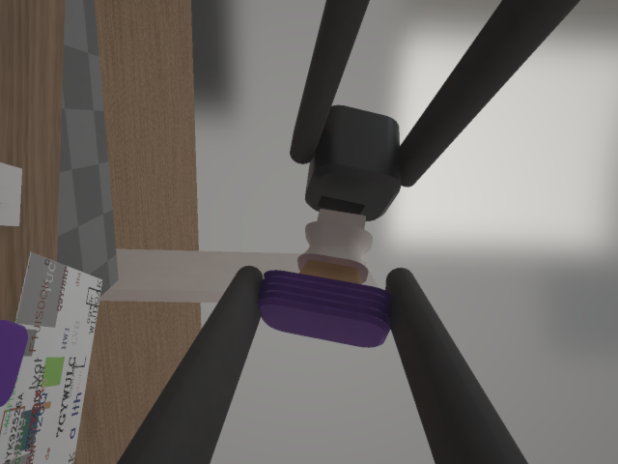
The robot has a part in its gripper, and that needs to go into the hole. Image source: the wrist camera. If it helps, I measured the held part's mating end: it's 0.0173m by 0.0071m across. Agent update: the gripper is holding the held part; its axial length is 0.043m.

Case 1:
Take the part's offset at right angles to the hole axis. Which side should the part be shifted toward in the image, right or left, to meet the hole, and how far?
Left, 1.0 mm
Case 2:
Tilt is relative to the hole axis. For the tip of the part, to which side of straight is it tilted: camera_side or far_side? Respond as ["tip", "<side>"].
["tip", "camera_side"]
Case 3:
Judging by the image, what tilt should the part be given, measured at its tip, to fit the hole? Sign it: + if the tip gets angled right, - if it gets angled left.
-5.7°
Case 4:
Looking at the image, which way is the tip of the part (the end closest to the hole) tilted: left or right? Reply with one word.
right
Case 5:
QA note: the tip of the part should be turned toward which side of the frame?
Left
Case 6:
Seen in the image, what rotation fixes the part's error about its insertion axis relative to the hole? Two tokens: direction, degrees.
clockwise 13.4
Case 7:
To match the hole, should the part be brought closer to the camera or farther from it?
Farther
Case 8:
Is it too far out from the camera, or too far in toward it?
Too far in toward the camera, 4.8 mm.
